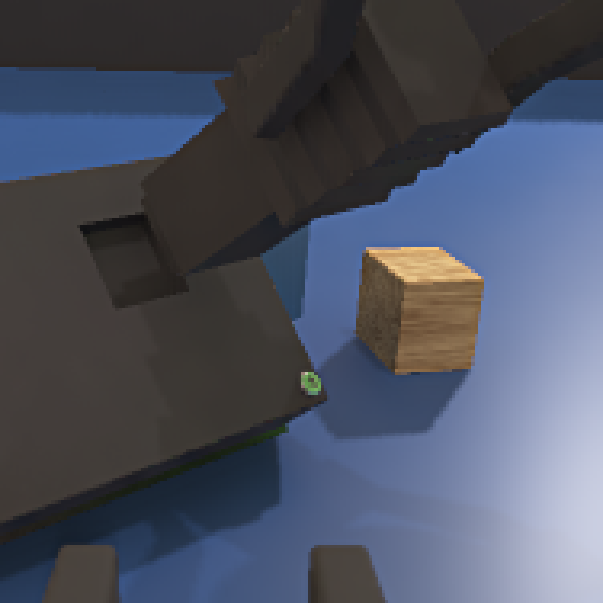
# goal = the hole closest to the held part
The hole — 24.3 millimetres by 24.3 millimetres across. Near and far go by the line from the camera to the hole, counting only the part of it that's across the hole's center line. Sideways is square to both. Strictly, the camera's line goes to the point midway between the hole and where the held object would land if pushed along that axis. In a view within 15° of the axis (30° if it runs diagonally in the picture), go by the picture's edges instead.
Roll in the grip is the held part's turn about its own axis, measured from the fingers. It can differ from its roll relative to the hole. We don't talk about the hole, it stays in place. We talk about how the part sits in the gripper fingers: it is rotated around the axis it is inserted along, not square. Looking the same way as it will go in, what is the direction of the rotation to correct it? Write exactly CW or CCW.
CW
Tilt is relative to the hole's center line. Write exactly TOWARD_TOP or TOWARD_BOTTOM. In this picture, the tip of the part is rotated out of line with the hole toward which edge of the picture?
TOWARD_TOP
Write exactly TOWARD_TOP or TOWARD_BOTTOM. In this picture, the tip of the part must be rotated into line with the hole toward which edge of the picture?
TOWARD_BOTTOM
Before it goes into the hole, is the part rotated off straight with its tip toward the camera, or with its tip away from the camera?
It's rotated with its tip toward the camera.
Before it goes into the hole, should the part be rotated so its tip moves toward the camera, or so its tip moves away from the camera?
It should be rotated so its tip moves away from the camera.
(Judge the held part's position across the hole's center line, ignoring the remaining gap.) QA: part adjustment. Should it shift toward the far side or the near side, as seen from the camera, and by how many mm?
Near side, 9.2 mm
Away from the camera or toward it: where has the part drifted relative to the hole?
Away from it
